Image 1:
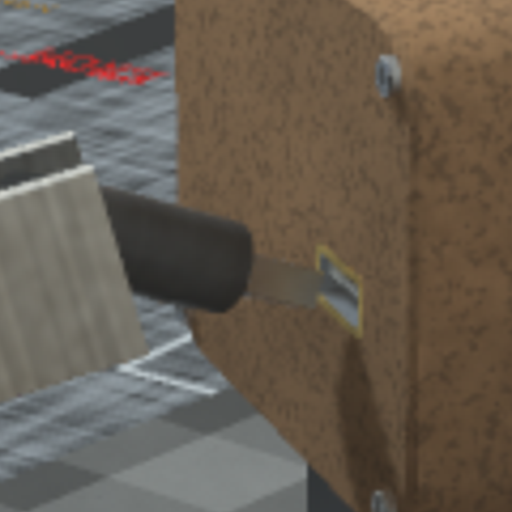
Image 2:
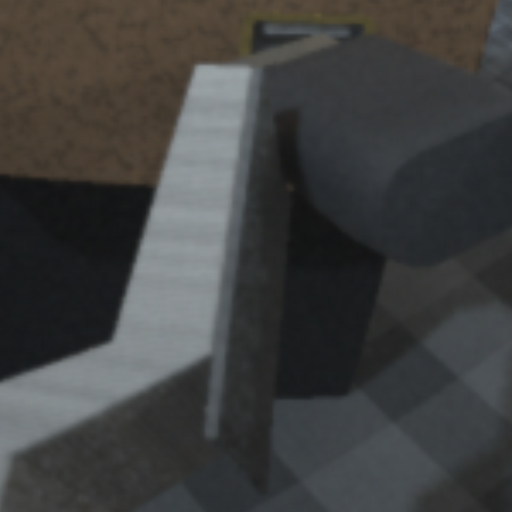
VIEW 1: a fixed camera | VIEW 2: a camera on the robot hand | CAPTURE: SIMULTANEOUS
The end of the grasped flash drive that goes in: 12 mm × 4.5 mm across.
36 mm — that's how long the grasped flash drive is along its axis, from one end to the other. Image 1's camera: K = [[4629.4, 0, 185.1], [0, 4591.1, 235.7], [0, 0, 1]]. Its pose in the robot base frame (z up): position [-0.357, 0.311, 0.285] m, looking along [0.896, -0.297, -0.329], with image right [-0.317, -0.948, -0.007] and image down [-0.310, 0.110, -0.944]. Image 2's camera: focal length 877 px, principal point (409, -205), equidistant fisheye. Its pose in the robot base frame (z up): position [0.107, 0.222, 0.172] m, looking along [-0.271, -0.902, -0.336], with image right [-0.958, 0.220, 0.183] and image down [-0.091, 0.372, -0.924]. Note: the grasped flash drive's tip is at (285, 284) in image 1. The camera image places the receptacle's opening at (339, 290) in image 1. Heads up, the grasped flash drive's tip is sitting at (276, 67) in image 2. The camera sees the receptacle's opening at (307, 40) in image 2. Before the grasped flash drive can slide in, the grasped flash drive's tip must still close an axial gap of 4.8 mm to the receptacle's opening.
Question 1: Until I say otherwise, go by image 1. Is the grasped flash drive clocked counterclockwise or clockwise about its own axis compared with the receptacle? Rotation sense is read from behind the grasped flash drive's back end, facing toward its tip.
Counterclockwise

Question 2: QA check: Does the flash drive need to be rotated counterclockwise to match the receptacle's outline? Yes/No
No

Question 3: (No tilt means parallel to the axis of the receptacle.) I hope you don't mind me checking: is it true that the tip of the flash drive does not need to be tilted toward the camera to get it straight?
No

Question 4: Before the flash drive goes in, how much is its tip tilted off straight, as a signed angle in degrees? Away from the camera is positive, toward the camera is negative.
+24°

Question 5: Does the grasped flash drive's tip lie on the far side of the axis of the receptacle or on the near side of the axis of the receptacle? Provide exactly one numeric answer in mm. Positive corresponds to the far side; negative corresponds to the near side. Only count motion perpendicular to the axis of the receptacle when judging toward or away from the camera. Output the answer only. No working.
3.7

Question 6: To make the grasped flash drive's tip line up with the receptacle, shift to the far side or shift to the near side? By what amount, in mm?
Near side, 3.7 mm
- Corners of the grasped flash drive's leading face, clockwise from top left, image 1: (256, 258), (325, 271), (316, 311), (246, 297)
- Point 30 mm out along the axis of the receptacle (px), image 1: (77, 321)
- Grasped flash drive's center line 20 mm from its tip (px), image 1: (149, 248)
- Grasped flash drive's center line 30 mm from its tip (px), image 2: (430, 161)
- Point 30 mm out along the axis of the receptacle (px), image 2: (353, 250)
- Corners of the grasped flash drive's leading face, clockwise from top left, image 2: (219, 64), (322, 31), (329, 69), (228, 103)
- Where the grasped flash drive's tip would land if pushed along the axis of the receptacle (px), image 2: (272, 40)
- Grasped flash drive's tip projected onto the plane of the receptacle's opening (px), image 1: (326, 279)

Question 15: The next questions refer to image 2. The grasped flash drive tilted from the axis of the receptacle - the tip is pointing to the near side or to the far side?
Far side

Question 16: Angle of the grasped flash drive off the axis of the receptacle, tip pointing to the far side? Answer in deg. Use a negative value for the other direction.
20
